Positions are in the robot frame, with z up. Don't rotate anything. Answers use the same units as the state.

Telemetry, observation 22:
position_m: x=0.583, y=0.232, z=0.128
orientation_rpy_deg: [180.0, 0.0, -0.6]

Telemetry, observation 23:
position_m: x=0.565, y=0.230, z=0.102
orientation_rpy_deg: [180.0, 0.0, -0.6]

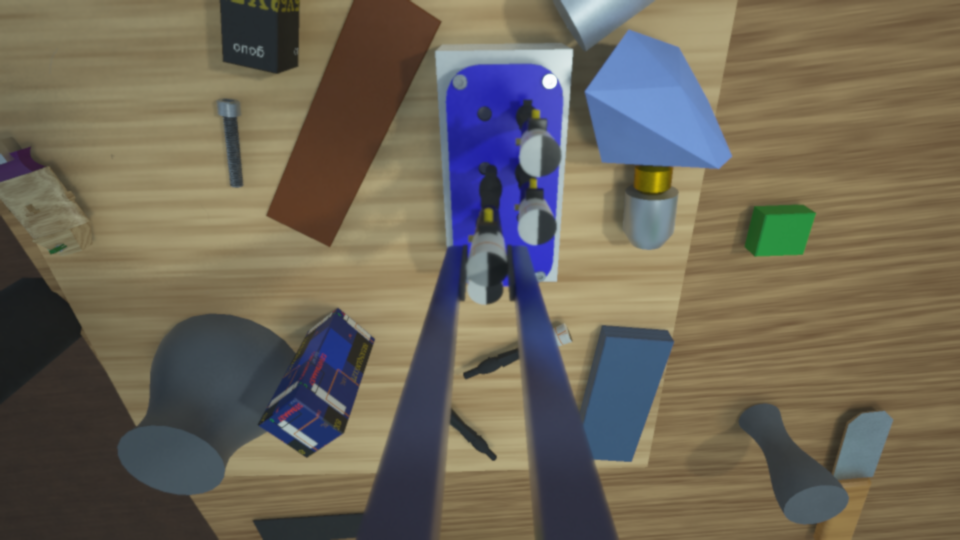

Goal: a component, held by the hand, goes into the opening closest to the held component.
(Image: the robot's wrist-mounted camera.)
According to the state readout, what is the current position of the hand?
x=0.565, y=0.230, z=0.102
